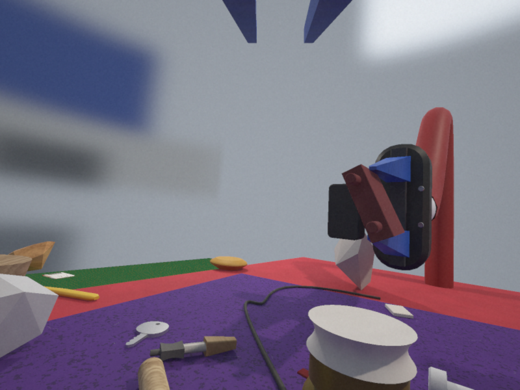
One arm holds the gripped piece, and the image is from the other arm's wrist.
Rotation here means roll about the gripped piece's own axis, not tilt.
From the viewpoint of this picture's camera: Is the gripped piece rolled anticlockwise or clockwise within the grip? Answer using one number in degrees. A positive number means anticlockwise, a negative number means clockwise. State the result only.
+24.3

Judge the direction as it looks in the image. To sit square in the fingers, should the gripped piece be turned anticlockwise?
no

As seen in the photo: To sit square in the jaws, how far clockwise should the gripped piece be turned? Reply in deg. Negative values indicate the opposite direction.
+24.3

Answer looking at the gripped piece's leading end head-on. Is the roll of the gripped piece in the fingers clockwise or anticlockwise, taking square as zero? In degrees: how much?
anticlockwise, 24.3°
